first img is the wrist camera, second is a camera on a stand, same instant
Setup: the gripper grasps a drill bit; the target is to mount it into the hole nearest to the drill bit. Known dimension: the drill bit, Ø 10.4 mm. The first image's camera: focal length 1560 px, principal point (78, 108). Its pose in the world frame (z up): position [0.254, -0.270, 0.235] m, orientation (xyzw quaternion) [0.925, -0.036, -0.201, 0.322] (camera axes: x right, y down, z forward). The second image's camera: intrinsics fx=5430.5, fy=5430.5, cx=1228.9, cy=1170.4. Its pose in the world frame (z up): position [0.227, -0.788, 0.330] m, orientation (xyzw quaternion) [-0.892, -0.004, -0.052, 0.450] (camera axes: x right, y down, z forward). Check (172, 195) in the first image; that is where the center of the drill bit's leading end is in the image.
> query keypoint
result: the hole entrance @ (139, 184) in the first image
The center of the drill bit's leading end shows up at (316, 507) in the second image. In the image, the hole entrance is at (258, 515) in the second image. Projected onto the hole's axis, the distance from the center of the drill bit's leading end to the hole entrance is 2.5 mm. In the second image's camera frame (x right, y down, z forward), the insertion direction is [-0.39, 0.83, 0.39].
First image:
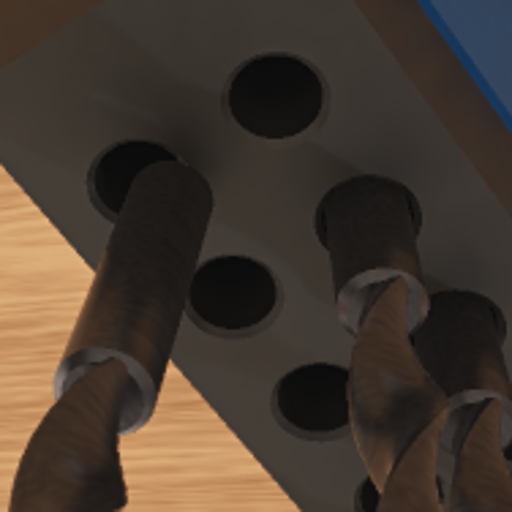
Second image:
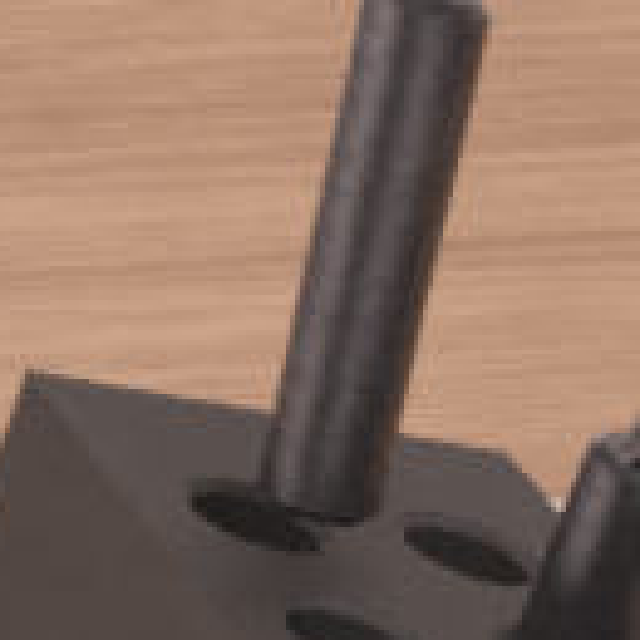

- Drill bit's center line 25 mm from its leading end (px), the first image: (136, 299)
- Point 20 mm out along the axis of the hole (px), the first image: (131, 274)
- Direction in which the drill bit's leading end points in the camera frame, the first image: [0.21, -0.40, 0.89]
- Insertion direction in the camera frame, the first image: [0.08, -0.46, 0.88]
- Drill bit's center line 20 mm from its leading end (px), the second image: (367, 276)
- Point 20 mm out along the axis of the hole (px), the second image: (337, 299)
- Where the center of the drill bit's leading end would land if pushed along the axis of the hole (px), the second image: (306, 534)
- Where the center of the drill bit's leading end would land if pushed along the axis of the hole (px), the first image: (173, 184)

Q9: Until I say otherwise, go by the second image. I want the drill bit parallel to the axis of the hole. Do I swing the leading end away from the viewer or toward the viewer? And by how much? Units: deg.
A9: 4 deg away

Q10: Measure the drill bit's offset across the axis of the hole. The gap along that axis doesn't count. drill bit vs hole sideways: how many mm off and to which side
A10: 4 mm, right

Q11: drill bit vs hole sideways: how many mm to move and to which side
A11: 4 mm, left

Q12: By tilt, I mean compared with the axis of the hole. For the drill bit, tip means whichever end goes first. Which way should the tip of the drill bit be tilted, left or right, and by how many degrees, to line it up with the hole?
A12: Left, 7 degrees

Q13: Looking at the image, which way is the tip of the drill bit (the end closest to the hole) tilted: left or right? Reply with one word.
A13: right

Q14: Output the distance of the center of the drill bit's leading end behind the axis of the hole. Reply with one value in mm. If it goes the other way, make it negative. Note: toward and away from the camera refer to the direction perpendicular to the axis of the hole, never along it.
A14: 0
